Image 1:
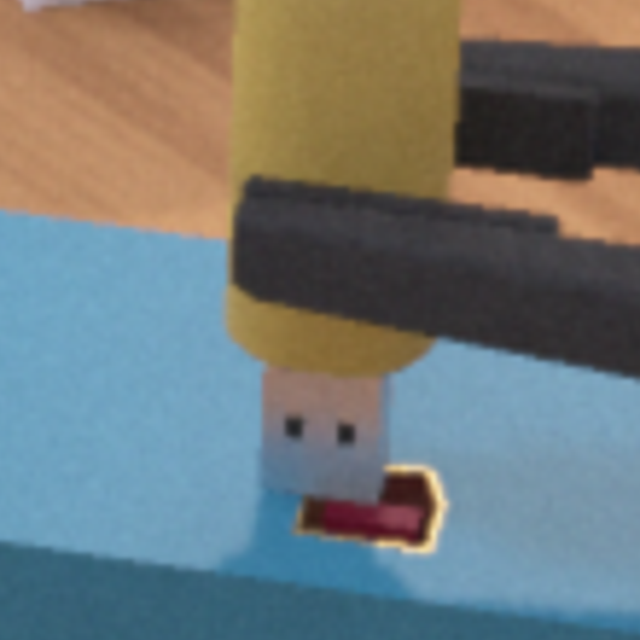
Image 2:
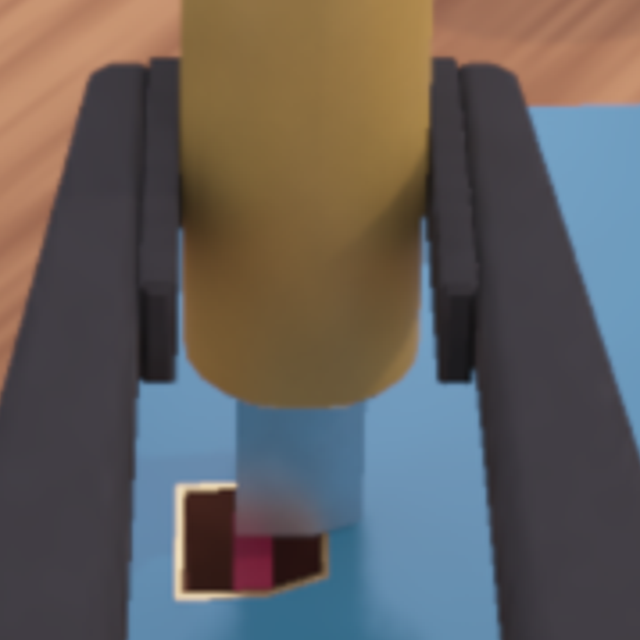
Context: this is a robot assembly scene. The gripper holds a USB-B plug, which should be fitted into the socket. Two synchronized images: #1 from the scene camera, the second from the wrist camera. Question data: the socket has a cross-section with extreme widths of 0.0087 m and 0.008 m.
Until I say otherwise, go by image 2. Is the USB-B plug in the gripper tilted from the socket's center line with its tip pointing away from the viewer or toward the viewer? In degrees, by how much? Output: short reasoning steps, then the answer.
If it were straight, the USB-B plug would be seen about 48° from end-on
It's seen about 48° from end-on
Its upper end leans 48 - 48 = 0°
Answer: 0 deg
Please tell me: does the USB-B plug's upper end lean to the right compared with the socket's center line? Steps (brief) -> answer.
Tip at (298, 491)
30 mm back along its center line: (304, 70)
If it were straight, that would be at (282, 71)
The difference has a component of 22.5 px to the right
At about 18.65 px/mm, that's 22.5 / 18.65 = 1.2 mm
Its upper end leans asin(1.2 / 30) = 2° that way, so its tip points to the left
Answer: Yes
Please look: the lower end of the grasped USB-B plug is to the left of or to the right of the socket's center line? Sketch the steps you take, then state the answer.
Tip at (298, 491), socket at (252, 539)
Gap along the axis ≈ 0.3 mm
Pushed straight in, it lands at (298, 494)
Its miss has a component of 48.3 px to the right
Scale that way ≈ 17.28 px/mm
Offset = 48.3 / 17.28 = 2.8 mm
Answer: Right
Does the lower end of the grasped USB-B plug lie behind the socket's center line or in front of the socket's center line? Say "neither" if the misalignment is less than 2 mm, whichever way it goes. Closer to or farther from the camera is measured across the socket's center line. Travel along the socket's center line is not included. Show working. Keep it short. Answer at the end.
Image 2: tip at (298, 491), socket at (252, 539)
Image 1: tip at (327, 468), socket at (373, 503)
Let g be the gap along the axis, d the offset away from image 2's camera, and s the offset to the right in image 2
s ≈ 2.8 mm
In image 2 it looks 2.6 mm out along the axis: 0.73 g + 0.68 d - 0.01 s = 2.6
In image 1 it looks -3.2 mm across the axis (right is positive): -0.99 d + 0.14 s = -3.2
Solving: g = 0.2 mm, d = 3.6 mm
Answer: Behind
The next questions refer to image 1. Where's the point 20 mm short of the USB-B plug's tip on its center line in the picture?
(338, 223)
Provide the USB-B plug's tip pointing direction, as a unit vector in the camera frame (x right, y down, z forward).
[0.03, 0.80, 0.61]
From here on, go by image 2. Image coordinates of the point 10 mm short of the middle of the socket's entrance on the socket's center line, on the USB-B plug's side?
(245, 406)
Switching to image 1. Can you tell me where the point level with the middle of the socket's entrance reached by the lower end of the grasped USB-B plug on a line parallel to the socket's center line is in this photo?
(327, 471)
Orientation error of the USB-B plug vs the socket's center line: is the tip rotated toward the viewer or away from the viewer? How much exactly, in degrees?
Toward, 2 deg
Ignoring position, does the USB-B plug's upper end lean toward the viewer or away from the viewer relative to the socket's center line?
Away
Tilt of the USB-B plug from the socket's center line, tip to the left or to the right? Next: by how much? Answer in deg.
0 deg
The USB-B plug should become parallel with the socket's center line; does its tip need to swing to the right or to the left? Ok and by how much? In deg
0 deg
